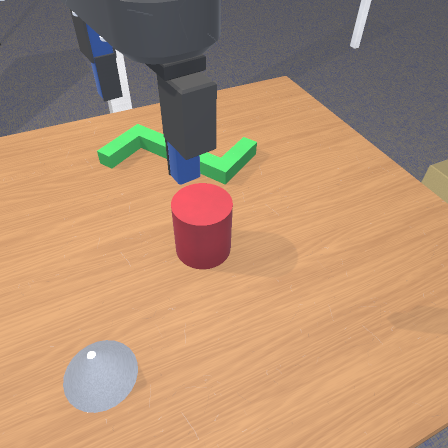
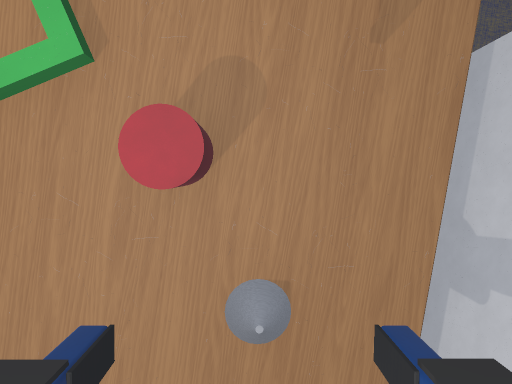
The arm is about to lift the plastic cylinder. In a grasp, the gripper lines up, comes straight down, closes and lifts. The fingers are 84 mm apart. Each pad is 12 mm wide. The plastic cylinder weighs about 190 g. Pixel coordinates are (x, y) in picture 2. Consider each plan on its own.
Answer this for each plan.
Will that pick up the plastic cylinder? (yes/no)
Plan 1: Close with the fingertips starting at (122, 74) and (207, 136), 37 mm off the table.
no
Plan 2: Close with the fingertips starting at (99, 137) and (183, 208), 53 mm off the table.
no
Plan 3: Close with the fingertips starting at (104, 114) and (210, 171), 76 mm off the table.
no
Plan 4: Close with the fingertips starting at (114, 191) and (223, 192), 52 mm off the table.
no
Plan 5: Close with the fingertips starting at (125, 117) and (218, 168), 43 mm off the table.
yes
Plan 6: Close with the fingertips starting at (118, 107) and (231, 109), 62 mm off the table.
no
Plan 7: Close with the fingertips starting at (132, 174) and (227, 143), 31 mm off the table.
yes
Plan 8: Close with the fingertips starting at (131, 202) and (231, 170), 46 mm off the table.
no
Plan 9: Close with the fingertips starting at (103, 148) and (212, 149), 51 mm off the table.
yes
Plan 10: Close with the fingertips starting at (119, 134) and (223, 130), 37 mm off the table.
yes
